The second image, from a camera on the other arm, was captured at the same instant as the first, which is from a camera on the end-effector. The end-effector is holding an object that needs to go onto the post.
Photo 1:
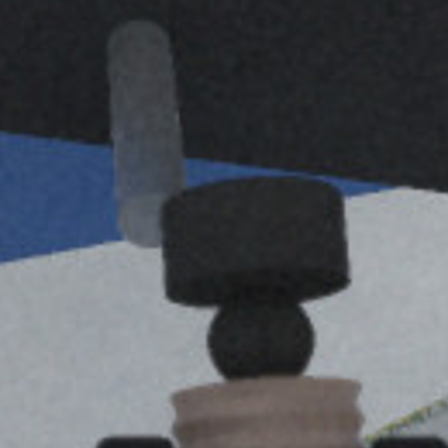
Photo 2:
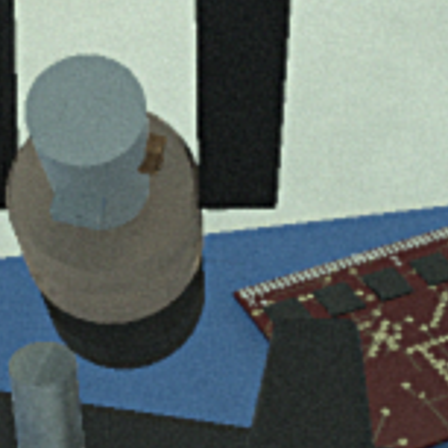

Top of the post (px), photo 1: (154, 220)
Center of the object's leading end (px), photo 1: (250, 202)
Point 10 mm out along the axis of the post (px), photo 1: (159, 278)
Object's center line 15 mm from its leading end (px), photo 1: (260, 335)
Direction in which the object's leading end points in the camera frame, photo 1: [-0.05, -0.98, 0.20]
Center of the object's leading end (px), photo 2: (126, 293)
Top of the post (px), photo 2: (42, 363)
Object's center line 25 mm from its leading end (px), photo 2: (111, 225)
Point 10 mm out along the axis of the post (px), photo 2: (36, 300)
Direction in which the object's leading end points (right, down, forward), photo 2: [-0.02, 0.37, 0.93]
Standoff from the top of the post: 5.7 mm
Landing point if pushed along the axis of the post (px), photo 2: (128, 328)
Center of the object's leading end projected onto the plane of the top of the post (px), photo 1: (245, 170)

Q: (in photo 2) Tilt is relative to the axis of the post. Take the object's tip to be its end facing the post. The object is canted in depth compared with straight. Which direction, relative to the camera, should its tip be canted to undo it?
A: Toward the camera

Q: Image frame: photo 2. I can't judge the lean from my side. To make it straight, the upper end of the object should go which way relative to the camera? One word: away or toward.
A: away

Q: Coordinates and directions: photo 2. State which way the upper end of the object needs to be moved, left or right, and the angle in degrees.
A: Right, 4 degrees

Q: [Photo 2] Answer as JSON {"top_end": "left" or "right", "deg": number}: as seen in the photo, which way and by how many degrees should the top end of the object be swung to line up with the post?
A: {"top_end": "right", "deg": 4}

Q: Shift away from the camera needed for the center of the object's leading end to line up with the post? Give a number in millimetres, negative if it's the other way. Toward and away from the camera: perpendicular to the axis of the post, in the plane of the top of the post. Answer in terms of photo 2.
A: -5.4

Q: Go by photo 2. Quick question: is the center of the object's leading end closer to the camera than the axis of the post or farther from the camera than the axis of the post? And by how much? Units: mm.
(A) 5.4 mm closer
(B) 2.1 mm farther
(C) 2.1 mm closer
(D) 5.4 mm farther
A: D
